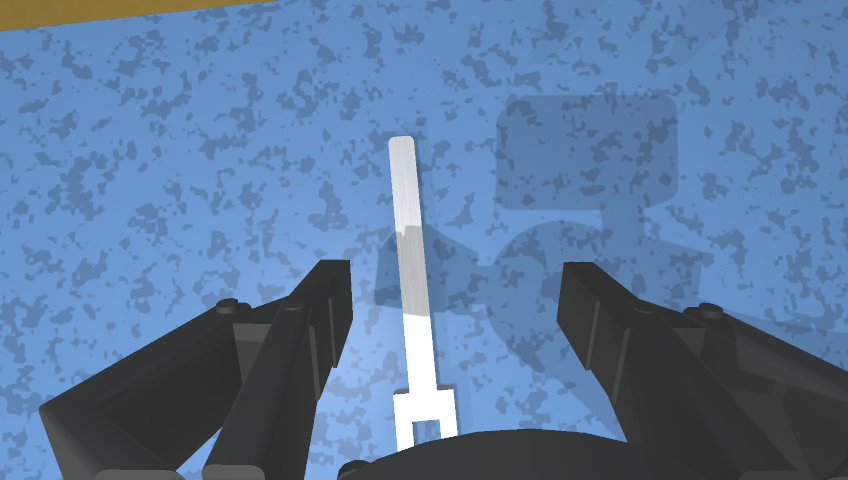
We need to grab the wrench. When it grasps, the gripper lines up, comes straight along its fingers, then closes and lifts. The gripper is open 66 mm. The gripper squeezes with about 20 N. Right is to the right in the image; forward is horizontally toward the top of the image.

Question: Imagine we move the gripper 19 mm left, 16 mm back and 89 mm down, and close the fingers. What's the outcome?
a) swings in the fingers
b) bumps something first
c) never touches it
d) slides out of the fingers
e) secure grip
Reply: e

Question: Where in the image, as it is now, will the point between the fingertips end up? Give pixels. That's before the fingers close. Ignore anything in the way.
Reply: (406, 317)
